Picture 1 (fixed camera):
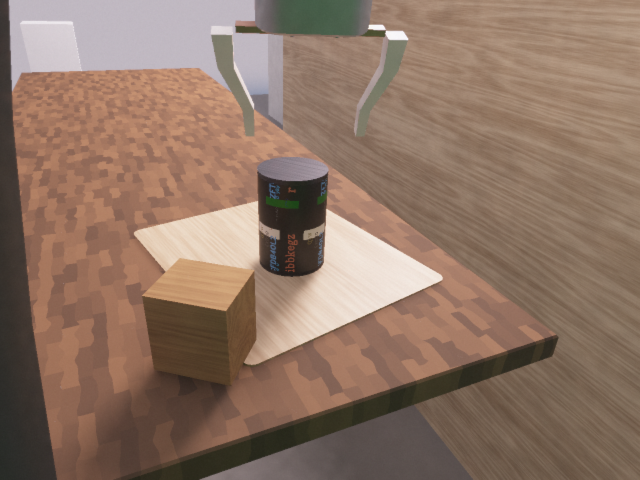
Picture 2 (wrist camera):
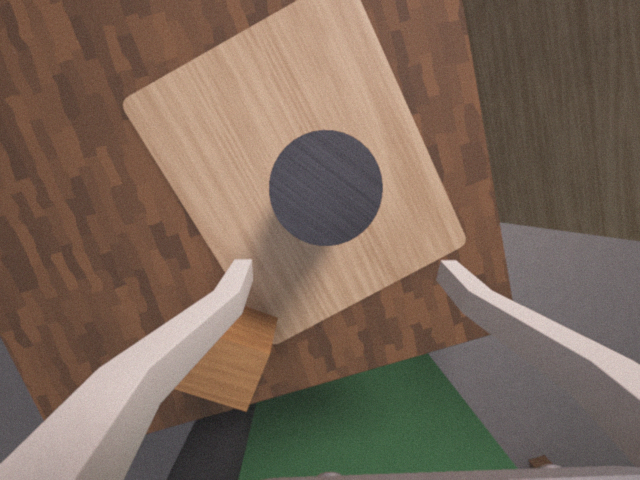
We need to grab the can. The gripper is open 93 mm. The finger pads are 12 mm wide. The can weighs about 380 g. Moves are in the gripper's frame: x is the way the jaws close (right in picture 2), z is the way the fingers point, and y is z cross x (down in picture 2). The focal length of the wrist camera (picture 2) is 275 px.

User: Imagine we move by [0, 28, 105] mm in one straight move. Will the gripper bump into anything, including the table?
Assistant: No.
